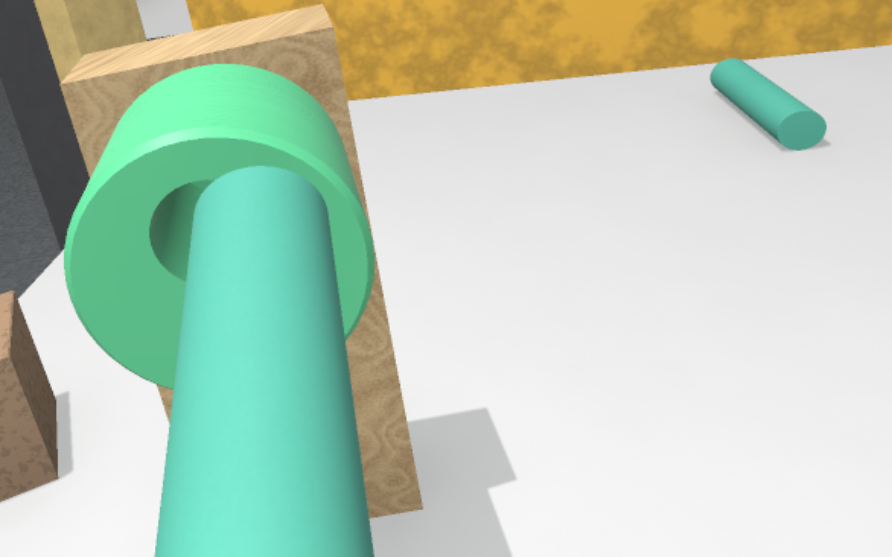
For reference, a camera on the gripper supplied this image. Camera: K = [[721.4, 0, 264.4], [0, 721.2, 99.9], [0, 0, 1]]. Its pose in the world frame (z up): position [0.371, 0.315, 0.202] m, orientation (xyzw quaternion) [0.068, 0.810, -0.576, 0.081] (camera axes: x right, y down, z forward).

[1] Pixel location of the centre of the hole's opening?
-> (209, 234)

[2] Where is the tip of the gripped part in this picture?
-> (261, 220)

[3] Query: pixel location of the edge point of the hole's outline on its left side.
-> (149, 231)

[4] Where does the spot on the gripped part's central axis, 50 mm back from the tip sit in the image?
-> (264, 532)

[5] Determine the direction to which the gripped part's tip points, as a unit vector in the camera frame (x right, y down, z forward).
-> [-0.01, -0.51, 0.86]

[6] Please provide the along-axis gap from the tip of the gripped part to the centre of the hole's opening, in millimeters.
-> 21 mm

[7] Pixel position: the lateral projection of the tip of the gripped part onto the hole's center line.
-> (202, 297)

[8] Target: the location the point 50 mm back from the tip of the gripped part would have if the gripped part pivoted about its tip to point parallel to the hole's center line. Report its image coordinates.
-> (267, 465)

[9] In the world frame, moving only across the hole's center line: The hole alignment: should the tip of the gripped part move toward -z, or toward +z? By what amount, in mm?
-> -z, 12 mm

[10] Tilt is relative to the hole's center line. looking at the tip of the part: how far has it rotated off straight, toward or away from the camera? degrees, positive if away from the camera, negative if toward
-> -12°

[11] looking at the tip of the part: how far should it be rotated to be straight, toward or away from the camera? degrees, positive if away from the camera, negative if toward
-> +12°

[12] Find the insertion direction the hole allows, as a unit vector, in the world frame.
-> [0.00, -1.00, 0.00]

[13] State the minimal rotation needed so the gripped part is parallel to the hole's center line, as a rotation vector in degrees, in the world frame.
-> [11, 0, 3]

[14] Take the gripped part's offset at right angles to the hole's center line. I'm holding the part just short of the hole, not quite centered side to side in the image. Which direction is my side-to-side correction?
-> Leftward.

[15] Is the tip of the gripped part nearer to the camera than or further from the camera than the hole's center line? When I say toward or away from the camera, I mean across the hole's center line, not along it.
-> Nearer

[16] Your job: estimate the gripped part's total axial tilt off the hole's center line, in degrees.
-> 12°
